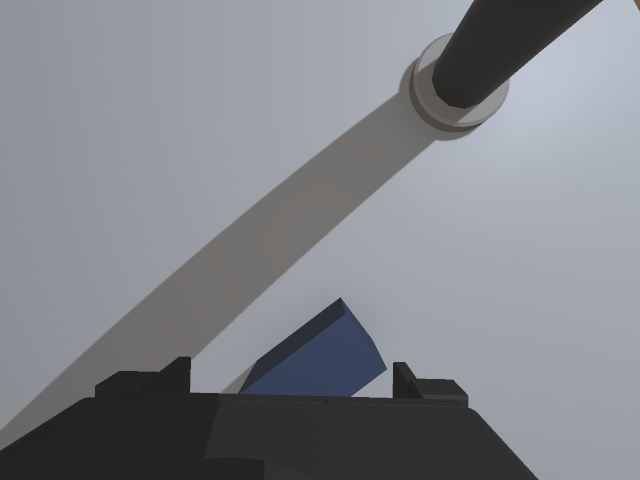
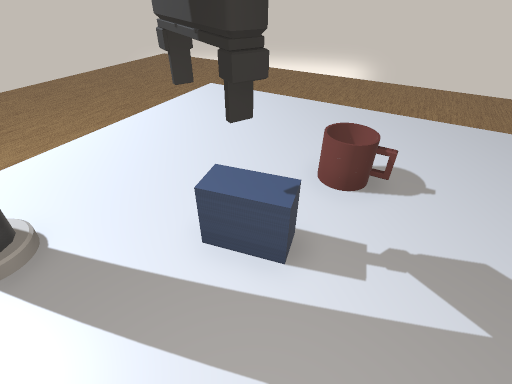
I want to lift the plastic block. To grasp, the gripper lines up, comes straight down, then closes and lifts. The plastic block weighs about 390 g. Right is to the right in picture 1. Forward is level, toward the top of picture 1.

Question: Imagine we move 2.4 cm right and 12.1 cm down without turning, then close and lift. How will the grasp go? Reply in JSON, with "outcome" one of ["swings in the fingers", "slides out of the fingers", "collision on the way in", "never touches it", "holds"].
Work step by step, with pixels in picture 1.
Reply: Open fingertips: (278, 319) and (393, 322)
Their height above the table: 6.0 cm
Way in: clear.
The fingers overlap it by 2.2 cm from their tips.
They meet a corner or a slope.
That's too steep for friction to hold.
Answer: {"outcome": "slides out of the fingers"}

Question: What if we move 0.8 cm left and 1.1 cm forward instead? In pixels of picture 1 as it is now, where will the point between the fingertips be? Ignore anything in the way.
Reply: (274, 354)

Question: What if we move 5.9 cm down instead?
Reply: (300, 342)

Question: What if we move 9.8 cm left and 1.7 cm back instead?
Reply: (79, 413)

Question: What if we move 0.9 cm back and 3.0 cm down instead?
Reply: (296, 373)
